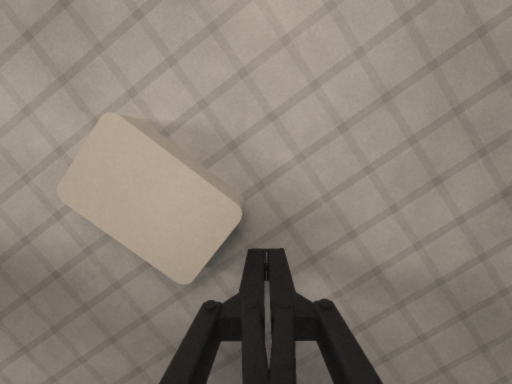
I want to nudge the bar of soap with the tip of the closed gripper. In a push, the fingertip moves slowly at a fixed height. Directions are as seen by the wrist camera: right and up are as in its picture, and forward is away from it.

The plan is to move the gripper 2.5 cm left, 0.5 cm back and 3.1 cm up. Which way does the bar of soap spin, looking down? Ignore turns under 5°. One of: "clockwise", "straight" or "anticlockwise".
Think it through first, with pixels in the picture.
The push goes from (266, 257) to (220, 201).
In the picture, it goes mostly up.
The center of mass is at (159, 198).
The push's line passes right of the center of mass.
Pushing up, right of the center of mass, turns it counterclockwise.
Answer: anticlockwise
